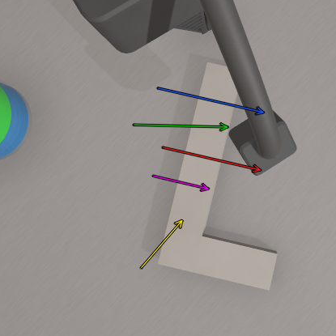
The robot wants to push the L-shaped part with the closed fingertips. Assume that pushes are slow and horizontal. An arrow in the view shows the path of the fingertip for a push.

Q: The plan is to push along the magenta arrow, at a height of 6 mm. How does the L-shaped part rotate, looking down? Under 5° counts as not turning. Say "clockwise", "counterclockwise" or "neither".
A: neither
